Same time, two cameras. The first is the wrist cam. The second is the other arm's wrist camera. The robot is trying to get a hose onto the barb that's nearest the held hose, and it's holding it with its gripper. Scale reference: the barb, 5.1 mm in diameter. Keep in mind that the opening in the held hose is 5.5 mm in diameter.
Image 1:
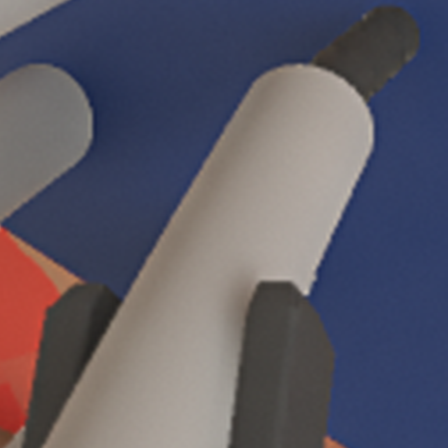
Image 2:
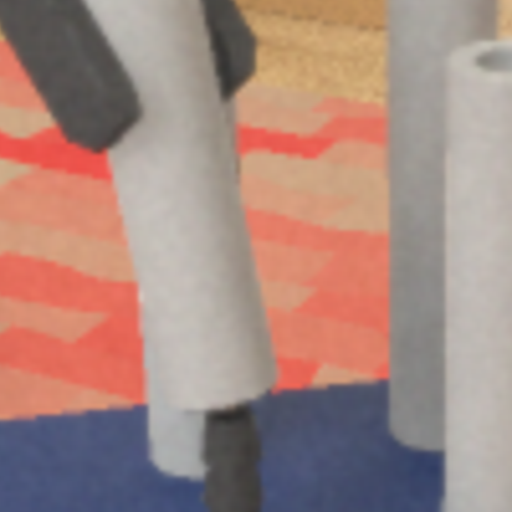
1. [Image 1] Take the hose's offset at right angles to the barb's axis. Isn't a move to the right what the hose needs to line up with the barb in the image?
Yes
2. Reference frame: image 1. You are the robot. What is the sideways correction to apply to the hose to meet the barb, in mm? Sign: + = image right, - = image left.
+0.9 mm
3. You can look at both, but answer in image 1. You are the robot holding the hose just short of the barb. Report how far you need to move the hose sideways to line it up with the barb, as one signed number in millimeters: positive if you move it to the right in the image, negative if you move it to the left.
+0.9 mm
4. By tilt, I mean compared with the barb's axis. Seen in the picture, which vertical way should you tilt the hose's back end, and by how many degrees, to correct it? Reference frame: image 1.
Up, 13°
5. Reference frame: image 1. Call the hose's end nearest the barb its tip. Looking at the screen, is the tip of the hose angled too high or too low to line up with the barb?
Too high
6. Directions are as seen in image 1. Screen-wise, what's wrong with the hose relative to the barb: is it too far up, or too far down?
It's too far down on the screen.
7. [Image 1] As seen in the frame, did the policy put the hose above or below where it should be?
Below
